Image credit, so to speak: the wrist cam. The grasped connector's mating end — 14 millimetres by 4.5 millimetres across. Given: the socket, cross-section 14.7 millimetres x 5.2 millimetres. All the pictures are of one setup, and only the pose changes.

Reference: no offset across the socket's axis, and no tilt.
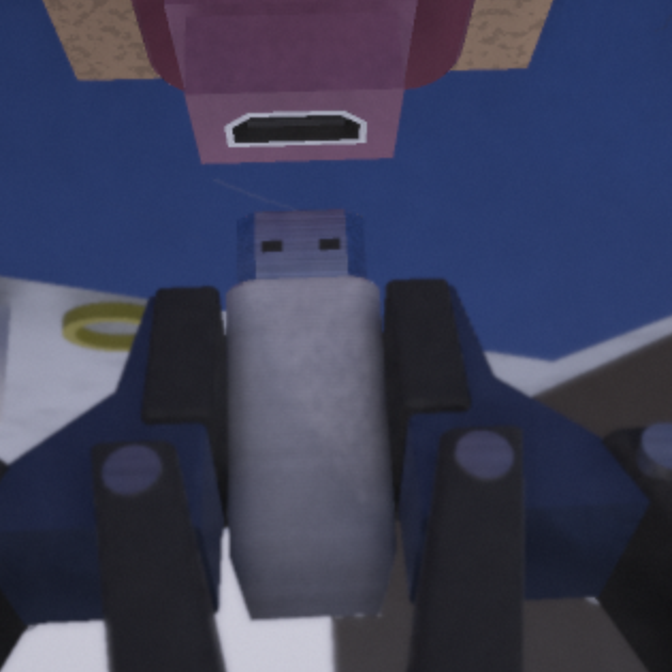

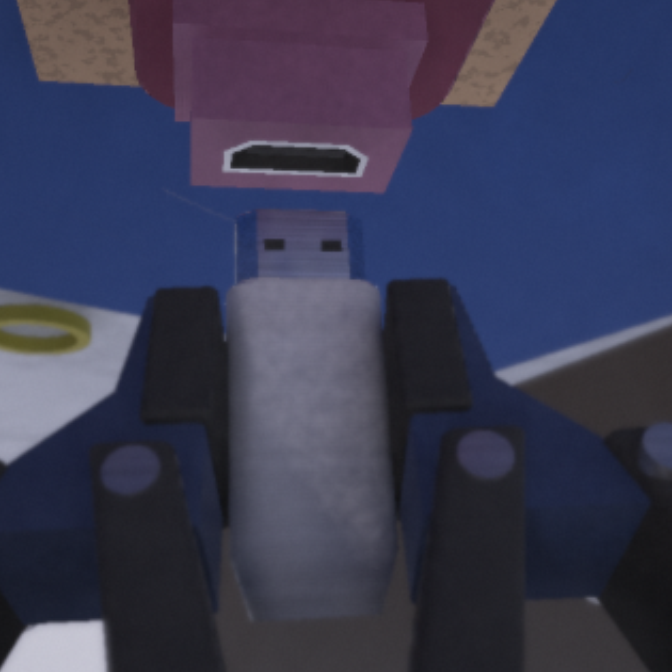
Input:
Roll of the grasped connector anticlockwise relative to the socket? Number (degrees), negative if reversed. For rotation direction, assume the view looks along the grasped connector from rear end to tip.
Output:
0
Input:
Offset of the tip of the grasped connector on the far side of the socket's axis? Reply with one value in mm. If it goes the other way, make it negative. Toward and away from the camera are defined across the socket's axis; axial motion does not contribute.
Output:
0
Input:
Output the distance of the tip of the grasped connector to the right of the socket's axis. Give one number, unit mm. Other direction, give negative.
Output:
0
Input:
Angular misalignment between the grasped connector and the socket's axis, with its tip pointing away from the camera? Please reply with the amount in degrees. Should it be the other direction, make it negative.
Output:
0
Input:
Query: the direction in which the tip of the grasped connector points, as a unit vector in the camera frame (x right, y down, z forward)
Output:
[-0.05, -0.96, 0.29]

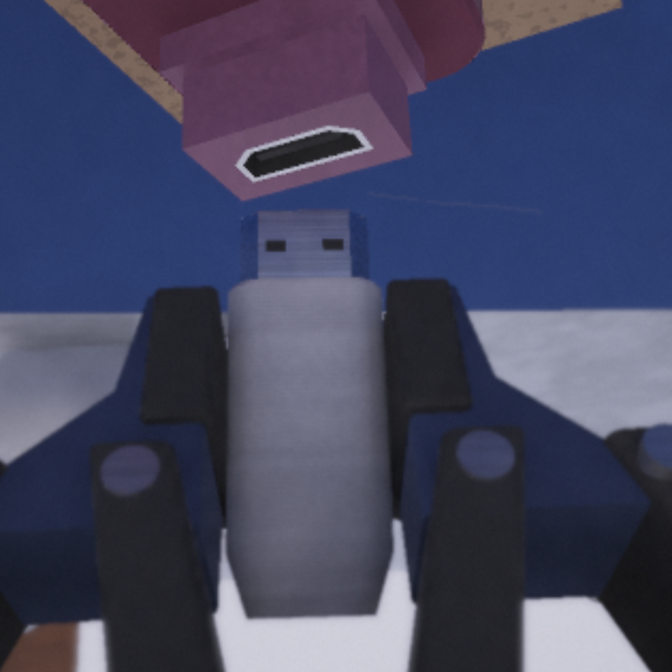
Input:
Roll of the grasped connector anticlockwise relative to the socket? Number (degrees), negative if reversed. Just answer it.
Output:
-25
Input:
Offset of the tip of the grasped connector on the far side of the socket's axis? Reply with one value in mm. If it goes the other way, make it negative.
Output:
-3
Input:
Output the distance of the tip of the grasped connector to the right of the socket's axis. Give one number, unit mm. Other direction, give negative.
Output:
0
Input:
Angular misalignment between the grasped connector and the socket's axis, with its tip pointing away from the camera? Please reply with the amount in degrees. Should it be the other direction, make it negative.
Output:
0
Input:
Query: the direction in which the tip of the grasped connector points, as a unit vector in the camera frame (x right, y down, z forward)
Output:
[-0.03, -0.95, 0.30]

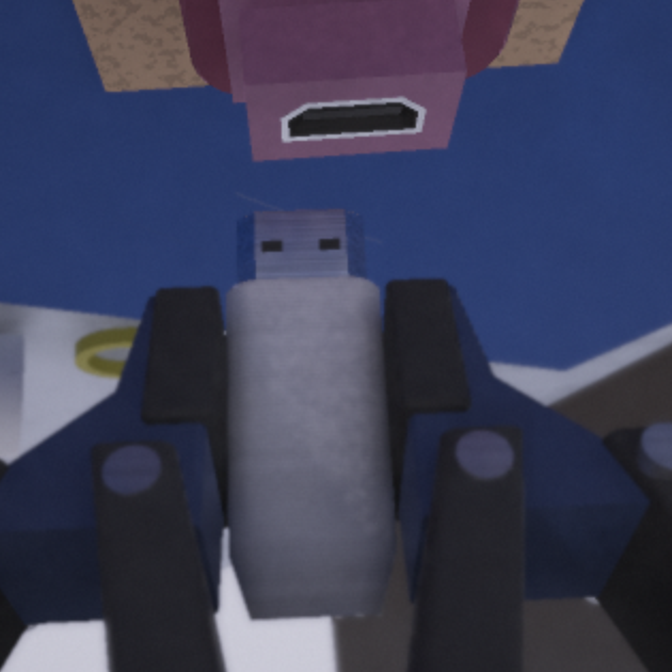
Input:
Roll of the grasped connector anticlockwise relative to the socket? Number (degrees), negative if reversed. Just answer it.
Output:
0
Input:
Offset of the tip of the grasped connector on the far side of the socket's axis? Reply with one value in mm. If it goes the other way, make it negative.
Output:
2
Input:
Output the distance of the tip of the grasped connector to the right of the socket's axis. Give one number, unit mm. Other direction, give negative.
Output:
-7
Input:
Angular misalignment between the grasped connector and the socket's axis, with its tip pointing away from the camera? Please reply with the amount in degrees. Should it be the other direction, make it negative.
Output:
-2
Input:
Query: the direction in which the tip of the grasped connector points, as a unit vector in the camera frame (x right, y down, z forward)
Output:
[-0.05, -0.95, 0.30]

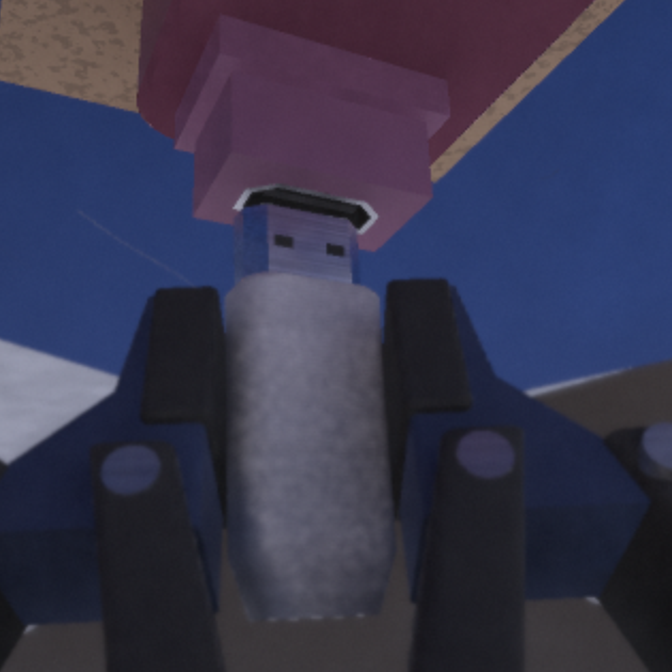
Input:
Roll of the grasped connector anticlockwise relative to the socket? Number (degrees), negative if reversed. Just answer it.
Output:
-2
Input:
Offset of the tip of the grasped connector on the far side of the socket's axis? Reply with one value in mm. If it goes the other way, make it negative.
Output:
-1
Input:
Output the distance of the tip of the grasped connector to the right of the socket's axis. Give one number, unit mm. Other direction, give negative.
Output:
-1
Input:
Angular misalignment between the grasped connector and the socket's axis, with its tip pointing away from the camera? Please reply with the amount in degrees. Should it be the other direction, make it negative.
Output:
-3
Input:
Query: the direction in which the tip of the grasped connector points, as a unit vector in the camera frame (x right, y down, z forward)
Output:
[-0.05, -0.95, 0.30]

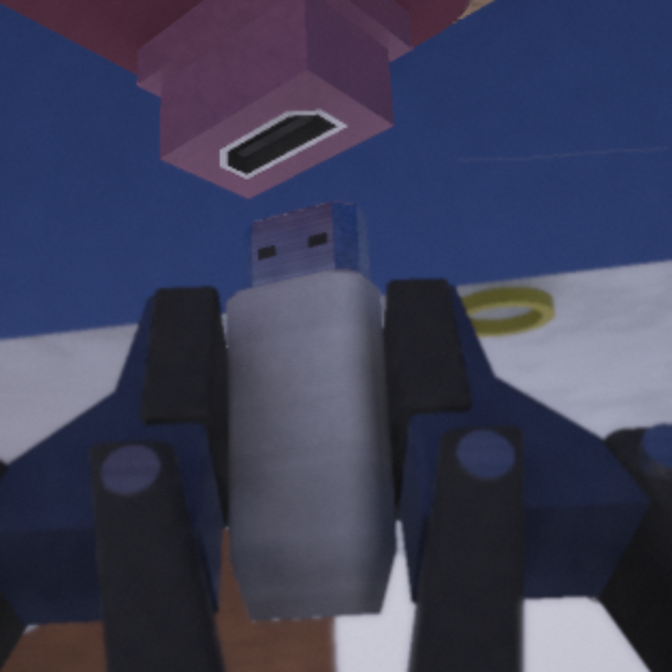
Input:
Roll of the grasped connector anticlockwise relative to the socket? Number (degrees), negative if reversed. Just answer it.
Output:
-17
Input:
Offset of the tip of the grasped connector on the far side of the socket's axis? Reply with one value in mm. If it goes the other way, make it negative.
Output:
0
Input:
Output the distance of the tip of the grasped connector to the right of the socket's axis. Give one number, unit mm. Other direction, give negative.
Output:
3
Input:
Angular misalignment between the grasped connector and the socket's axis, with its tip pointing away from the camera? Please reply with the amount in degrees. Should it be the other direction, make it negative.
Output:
0
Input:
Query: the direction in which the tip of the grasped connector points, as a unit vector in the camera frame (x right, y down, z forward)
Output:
[-0.05, -0.95, 0.30]

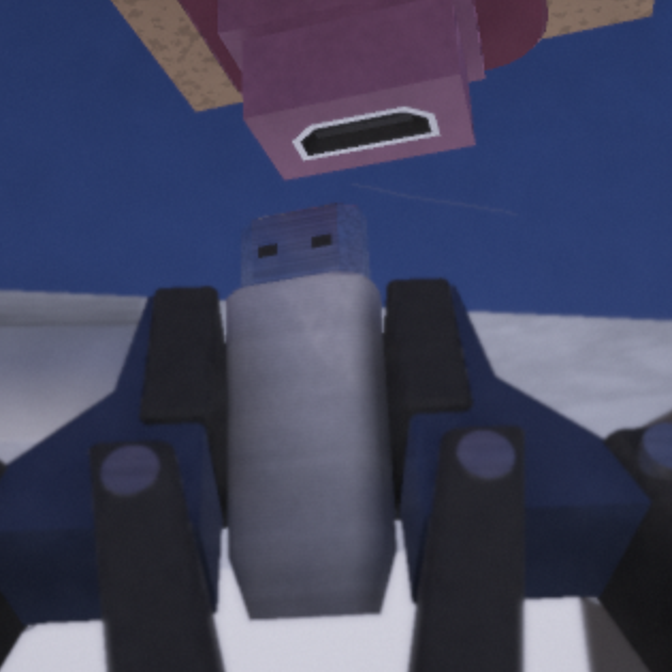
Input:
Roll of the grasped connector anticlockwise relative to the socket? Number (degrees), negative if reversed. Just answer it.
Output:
2
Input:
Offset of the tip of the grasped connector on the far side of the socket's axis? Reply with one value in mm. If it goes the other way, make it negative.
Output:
2
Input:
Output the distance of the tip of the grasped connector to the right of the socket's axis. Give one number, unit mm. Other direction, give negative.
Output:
-8
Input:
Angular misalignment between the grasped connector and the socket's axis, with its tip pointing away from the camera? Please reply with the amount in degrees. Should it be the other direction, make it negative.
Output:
0
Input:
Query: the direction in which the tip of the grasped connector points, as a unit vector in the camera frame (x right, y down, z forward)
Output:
[-0.05, -0.95, 0.30]
